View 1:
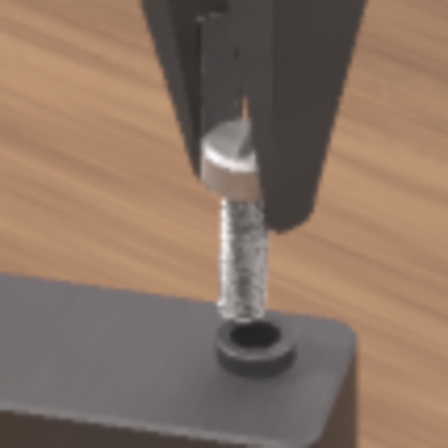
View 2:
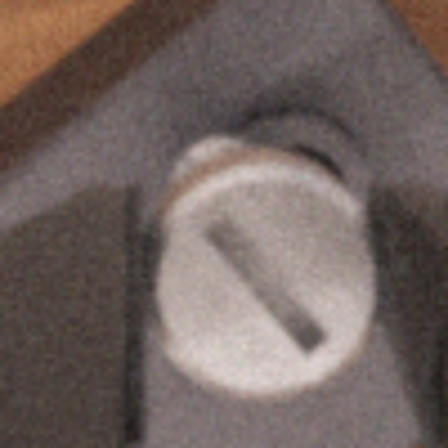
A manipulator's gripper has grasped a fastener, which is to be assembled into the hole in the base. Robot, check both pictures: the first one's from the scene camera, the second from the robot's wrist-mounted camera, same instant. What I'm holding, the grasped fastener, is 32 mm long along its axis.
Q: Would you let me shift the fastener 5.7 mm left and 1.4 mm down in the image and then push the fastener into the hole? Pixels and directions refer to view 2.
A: No. That move goes the wrong way. Swing the fastener's back end 2° down in the image, pivoting on its tip. Shift the fastener 5.7 mm right and 1.4 mm down in the image. Then push it straight in.
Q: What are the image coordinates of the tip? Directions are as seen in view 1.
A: x=241, y=309
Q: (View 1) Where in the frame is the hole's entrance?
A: x=255, y=335
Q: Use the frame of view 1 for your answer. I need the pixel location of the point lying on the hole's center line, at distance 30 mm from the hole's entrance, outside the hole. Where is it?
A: x=254, y=178
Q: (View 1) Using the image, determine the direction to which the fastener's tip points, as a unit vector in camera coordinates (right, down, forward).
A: [-0.08, 0.74, 0.67]
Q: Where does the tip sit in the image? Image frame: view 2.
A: x=221, y=187
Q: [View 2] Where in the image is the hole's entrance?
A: x=293, y=200
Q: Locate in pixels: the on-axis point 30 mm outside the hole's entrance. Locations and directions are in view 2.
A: x=334, y=310
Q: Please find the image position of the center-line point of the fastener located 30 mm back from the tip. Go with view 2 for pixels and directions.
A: x=263, y=278
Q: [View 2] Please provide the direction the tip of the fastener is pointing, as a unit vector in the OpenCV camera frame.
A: [-0.03, -0.11, 0.99]
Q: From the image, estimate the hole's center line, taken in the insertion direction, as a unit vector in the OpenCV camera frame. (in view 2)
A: [0.00, -0.15, 0.99]
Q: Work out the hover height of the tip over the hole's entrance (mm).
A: 1.5 mm
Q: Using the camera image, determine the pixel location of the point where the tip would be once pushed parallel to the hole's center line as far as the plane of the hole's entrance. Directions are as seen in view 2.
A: x=220, y=182
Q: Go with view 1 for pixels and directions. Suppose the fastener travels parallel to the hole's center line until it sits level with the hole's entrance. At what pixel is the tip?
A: x=241, y=317
